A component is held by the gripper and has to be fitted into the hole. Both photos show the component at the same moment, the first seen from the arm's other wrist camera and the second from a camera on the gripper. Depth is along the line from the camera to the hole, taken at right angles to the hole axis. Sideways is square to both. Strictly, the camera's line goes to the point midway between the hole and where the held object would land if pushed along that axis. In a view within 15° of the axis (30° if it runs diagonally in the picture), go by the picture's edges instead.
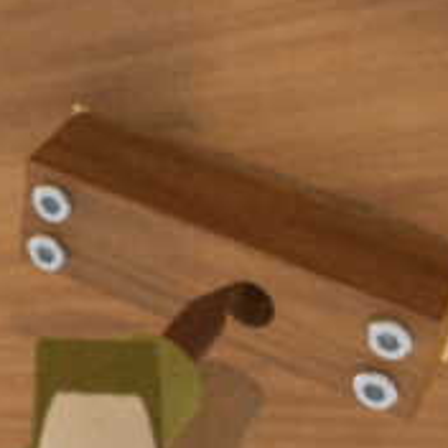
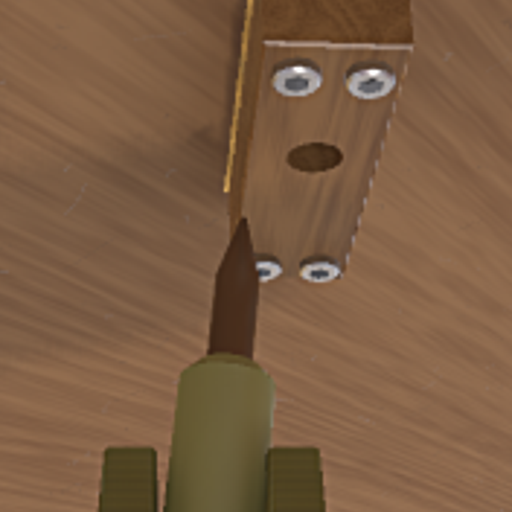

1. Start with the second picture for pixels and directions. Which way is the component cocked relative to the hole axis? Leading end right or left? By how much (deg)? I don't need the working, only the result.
5.7° right

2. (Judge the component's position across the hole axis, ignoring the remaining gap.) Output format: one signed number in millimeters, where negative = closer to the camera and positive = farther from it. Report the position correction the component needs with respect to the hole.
0.8

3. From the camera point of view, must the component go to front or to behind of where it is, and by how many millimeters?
To behind, 0.8 mm

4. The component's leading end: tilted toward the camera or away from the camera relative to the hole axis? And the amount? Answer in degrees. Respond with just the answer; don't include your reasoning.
0.0°
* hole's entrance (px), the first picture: (248, 304)
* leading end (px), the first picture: (230, 287)
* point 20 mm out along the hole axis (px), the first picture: (188, 392)
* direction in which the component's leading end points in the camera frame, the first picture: [0.46, -0.34, 0.82]
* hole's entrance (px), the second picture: (314, 157)
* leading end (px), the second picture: (243, 218)
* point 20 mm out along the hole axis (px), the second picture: (321, 293)
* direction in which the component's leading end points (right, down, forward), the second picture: [0.10, -0.85, 0.52]
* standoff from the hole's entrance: 9.4 mm
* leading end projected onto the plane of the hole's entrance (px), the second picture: (242, 157)
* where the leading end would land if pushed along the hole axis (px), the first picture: (257, 248)
